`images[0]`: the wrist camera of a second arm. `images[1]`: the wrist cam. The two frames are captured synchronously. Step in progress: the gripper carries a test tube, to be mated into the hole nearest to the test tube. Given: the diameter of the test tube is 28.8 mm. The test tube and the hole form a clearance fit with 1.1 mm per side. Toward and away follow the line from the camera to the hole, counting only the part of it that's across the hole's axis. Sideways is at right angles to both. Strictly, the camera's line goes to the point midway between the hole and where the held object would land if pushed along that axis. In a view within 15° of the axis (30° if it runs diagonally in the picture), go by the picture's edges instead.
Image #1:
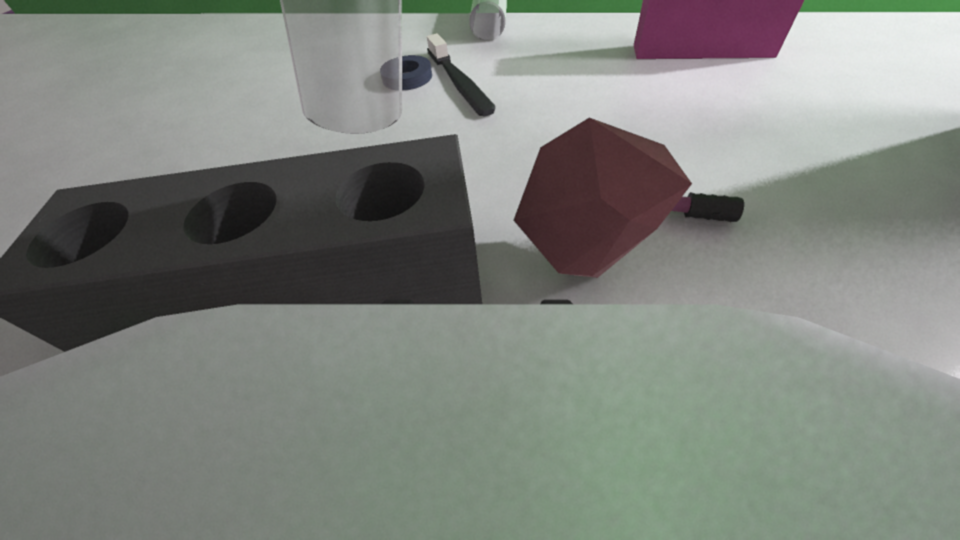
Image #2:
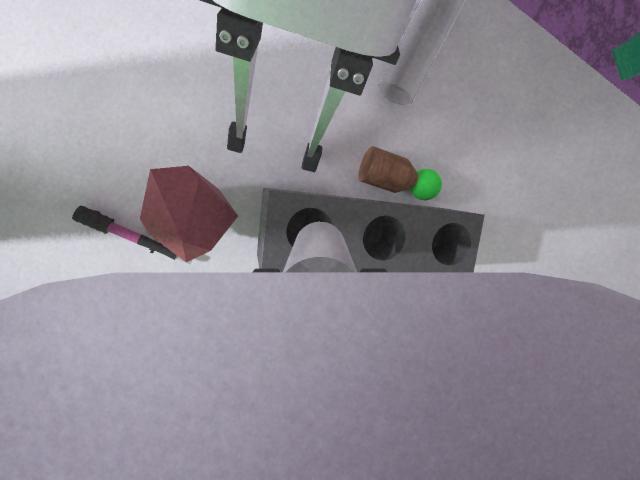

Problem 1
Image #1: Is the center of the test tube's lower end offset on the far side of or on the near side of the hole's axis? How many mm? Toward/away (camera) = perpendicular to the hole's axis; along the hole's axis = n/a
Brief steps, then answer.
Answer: Image #1: tip at (353, 110), hole at (380, 189)
Image #2: tip at (320, 246), hole at (310, 231)
Let g be the gap along the axis, d the offset away from image #1's camera, and s the offset to the right in image #1
s ≈ 0.0 mm
In image #1 it looks 24.4 mm out along the axis: 0.79 g + 0.61 d = 24.4
In image #2 it looks 3.0 mm across the axis (down is positive): 0.68 d + 0.73 s = 3.0
Solving: g = 27.5 mm, d = 4.4 mm
Final answer: Far side, 4.4 mm
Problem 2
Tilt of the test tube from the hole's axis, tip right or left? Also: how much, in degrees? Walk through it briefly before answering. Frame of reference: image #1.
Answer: Tip at (353, 110)
20 mm back along its center line: (346, 38)
If it were straight, that would be at (329, 39)
The difference has a component of 16.2 px right
At about 3.86 px/mm, that's 16.2 / 3.86 = 4.2 mm
Its back end leans asin(4.2 / 20) = 12° that way, so its tip points left
Final answer: Left, 12 degrees
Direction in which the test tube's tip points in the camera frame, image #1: [-0.13, 0.66, 0.74]
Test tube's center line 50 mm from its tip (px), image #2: (320, 268)
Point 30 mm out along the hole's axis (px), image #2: (320, 239)
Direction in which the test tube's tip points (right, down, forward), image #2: [0.00, -0.17, 0.98]
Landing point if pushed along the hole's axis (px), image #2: (311, 238)
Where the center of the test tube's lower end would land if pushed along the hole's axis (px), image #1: (377, 182)
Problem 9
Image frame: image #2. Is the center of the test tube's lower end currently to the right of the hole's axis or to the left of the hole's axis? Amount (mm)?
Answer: Right, 0.4 mm
